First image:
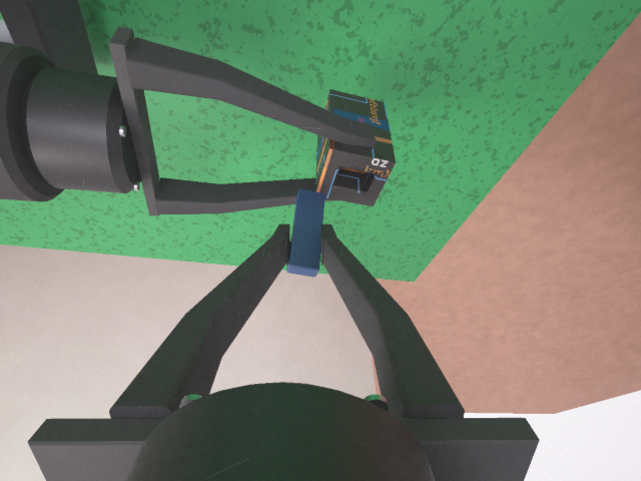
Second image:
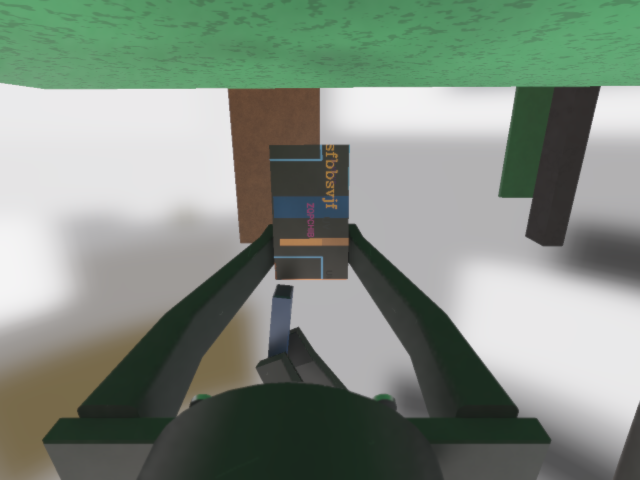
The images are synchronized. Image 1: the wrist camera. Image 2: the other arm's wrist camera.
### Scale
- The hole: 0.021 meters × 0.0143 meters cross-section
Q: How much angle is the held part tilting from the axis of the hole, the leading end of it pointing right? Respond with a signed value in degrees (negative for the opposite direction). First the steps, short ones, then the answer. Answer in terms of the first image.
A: Leading end at [310, 194]
50 mm back along its center line: [302, 270]
If it were straight, that would be at [306, 264]
The difference has a component of 4.7 px left
At about 1.98 px/mm, that's 4.7 / 1.98 = 2.4 mm
Its tail end leans asin(2.4 / 50) = 3° that way, so its leading end points right
So: +3
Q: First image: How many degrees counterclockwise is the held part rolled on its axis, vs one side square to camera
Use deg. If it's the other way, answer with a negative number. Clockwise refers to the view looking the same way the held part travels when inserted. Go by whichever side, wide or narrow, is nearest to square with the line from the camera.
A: -8
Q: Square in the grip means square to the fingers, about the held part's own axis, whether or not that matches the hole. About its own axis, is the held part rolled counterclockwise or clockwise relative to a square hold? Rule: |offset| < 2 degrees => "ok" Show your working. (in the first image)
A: Across its leading end, its midline runs from [299, 192] to [322, 197]
Square in the fingers, that would run from [299, 194] to [322, 195]
So it's rolled about 13° clockwise
So: Clockwise
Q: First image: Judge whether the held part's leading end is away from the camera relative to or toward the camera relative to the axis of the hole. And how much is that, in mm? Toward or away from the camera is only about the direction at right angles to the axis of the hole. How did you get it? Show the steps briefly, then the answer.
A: The first image: leading end at [310, 194], hole at [354, 181]
The second image: leading end at [283, 290], hole at [312, 266]
Let g be the gap along the axis, d the offset away from the first image's camera, and s the offset to the right in the first image
s ≈ -25.5 mm
In the first image it looks 5.7 mm out along the axis: 0.66 g + 0.75 d + 0.07 s = 5.7
In the second image it looks 11.0 mm out along the axis: 0.94 g - 0.1 d - 0.32 s = 11.0
Solving: g = 3.7 mm, d = 6.7 mm
So: Away, 6.7 mm
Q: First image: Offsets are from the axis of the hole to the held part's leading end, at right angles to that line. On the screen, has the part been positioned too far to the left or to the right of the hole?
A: It has been positioned too far to the left.
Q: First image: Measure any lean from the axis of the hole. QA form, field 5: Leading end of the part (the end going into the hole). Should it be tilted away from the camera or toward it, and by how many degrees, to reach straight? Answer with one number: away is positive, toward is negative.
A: 6°
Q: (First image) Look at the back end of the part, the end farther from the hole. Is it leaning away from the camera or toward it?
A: Away
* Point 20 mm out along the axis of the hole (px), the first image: [356, 206]
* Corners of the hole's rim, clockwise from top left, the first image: [340, 168], [376, 175], [367, 193], [333, 186]
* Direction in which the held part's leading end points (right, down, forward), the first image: [0.07, -0.84, 0.54]
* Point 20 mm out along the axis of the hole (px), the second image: [313, 300]
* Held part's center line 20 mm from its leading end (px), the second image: [280, 327]
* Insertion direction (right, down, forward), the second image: [-0.01, -0.96, -0.26]
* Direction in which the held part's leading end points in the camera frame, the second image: [0.11, -0.96, -0.24]
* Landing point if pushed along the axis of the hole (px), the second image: [283, 283]
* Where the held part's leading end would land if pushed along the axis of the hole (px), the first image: [311, 190]
